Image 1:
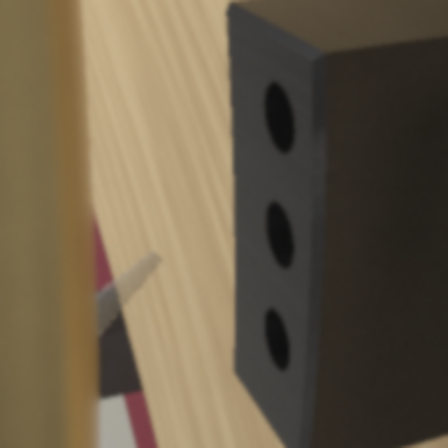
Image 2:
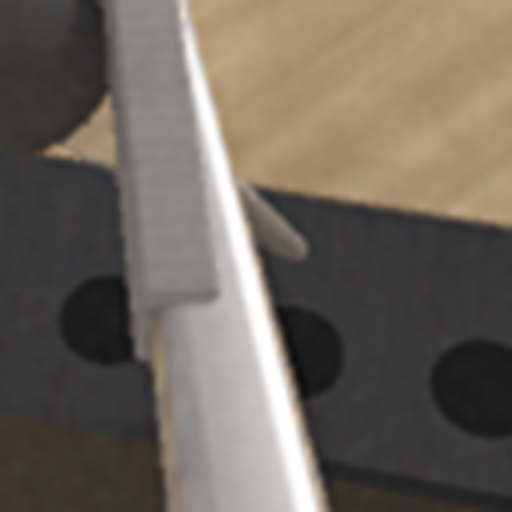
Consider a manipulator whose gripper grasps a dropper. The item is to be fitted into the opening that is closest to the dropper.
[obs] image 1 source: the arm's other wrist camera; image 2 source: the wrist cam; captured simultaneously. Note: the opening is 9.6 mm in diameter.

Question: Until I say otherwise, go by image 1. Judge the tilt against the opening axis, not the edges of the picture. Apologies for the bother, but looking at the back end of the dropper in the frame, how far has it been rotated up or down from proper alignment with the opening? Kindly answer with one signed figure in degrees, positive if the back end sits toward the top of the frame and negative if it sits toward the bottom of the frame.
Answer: -32.2°
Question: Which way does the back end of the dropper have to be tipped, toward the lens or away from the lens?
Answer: Toward the lens
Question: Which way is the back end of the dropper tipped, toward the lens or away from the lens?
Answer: Away from the lens
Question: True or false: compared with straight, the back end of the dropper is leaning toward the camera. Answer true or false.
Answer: false
